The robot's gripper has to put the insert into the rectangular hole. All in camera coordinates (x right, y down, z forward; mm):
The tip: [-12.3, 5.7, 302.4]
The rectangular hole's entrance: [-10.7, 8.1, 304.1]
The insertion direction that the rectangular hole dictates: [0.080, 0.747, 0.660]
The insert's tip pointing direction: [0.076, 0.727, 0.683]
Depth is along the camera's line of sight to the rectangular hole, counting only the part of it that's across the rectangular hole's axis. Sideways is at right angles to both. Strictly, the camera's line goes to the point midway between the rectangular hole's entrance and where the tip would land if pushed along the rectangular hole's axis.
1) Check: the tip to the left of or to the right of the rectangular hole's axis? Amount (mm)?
1.3 mm left
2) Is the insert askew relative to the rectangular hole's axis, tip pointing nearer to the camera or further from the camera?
Further
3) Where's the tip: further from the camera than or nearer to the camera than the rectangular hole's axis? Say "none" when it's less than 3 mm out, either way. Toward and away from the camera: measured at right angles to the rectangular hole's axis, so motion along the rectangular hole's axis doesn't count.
none
